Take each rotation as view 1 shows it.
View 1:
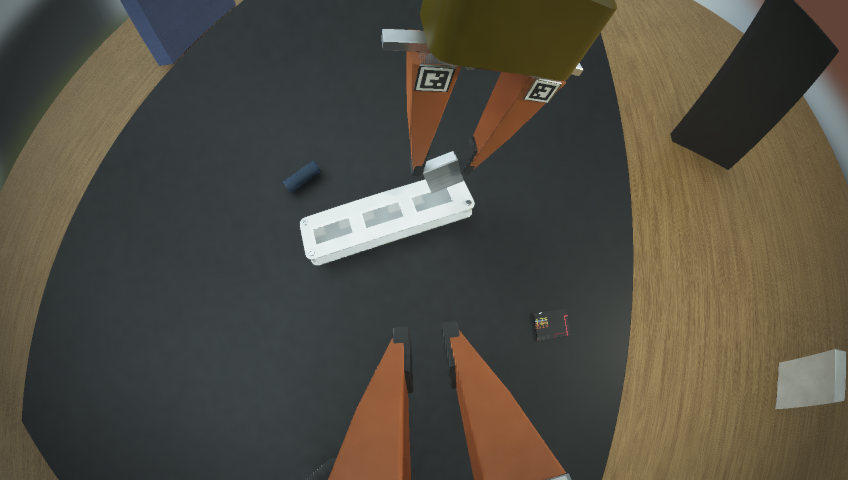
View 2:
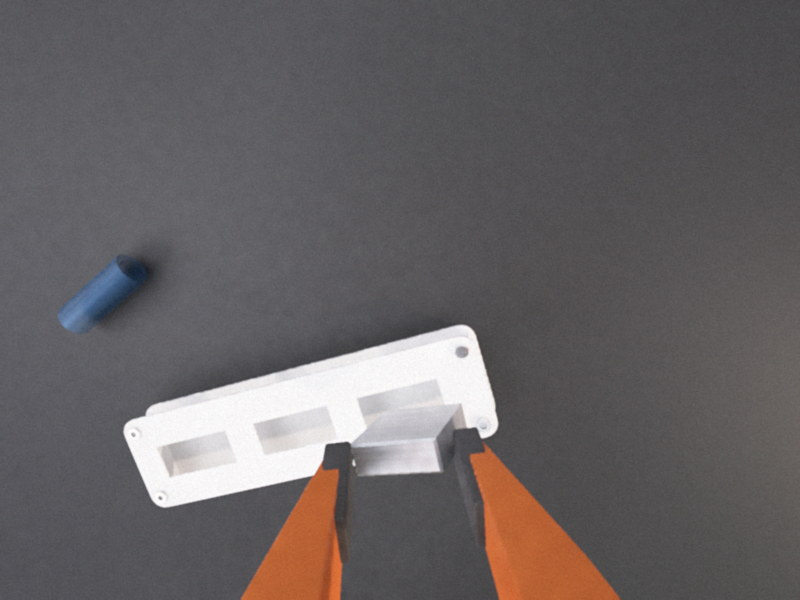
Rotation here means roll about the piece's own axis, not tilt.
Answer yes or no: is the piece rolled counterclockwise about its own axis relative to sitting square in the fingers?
Yes

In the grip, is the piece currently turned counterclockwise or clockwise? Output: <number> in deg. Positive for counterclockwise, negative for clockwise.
7.9
